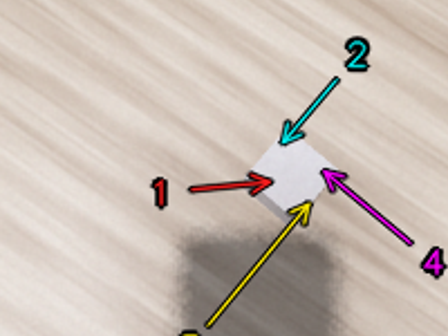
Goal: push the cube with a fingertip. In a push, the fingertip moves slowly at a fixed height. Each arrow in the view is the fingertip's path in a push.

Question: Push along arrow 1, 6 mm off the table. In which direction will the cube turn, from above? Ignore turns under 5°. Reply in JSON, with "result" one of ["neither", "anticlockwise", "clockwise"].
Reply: {"result": "neither"}
